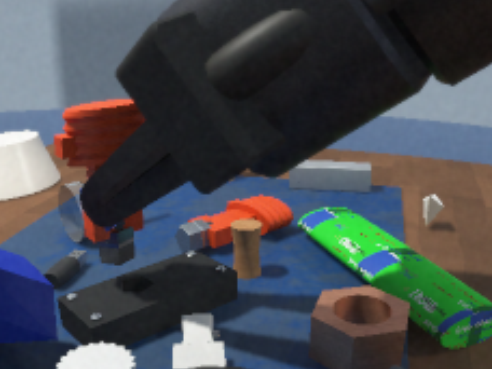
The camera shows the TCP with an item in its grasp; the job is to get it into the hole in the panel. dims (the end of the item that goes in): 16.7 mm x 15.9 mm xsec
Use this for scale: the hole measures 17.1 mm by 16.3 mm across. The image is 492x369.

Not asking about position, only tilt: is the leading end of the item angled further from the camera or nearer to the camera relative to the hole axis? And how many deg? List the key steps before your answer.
If it were straight, the item would be seen about 66° from end-on
It's seen about 65° from end-on
Its top leans 66 - 65 = 1° nearer to the camera, so its leading end points further from the camera
=> Further, 1 deg
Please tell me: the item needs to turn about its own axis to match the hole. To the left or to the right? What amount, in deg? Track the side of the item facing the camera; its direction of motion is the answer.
Can't tell exactly from this view: somewhere between 7 deg left and 22 deg right. I'd look again from closer, or from another side.
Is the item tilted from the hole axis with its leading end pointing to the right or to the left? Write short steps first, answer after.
Leading end at [116, 258]
50 mm back along its center line: [108, 155]
If it were straight, that would be at [105, 155]
The difference has a component of 3.3 px to the right
At about 2.26 px/mm, that's 3.3 / 2.26 = 1.5 mm
Its top leans asin(1.5 / 50) = 2° that way, so its leading end points to the left
=> Left
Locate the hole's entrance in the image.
[136, 284]
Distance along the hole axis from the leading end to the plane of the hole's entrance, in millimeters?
11.9 mm
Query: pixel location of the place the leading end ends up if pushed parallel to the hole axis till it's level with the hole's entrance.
[119, 280]
